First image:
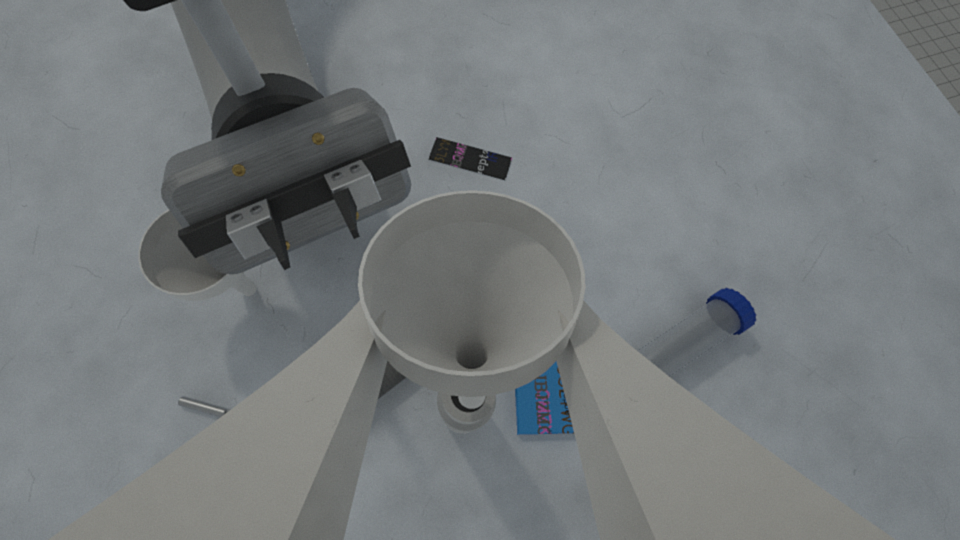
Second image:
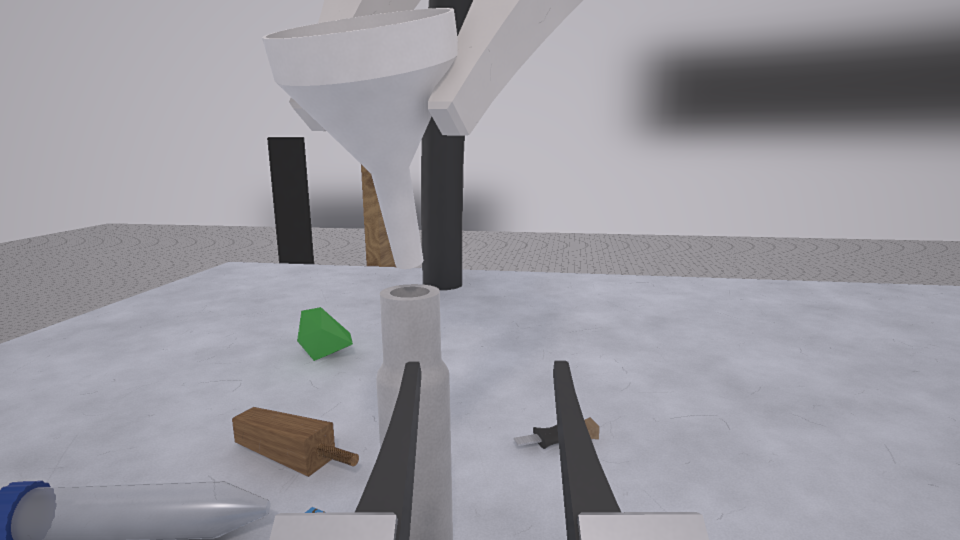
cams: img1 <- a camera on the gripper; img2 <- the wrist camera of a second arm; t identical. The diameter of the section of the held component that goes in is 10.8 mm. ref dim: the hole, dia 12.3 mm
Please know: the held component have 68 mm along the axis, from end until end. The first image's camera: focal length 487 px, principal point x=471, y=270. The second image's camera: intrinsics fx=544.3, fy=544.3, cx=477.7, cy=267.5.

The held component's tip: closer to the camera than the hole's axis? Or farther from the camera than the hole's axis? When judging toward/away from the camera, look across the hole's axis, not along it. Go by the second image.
Farther
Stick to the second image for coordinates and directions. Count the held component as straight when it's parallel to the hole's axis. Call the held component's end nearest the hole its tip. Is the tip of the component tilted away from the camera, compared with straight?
Yes
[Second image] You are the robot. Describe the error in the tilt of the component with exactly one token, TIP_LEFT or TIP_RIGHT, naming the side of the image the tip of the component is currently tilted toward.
TIP_RIGHT
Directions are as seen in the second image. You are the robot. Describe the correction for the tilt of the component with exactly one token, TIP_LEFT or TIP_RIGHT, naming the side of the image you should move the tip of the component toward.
TIP_LEFT
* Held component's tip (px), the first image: x=471, y=395
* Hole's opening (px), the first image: x=468, y=393
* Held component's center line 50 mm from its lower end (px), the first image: x=471, y=315
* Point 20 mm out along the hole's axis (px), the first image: x=470, y=387
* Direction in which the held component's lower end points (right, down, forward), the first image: [0.00, 0.59, 0.81]
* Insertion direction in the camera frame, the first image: [-0.04, 0.33, 0.94]
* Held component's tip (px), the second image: x=409, y=262
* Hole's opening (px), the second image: x=409, y=291
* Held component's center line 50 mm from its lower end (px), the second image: x=375, y=96
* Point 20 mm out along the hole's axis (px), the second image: x=407, y=227
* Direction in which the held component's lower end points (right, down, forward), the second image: [0.12, 0.87, 0.49]
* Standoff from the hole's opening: 9 mm
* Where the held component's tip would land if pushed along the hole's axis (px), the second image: x=410, y=290
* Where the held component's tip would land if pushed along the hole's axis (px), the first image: x=470, y=397
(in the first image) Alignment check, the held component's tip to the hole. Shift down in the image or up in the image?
Up
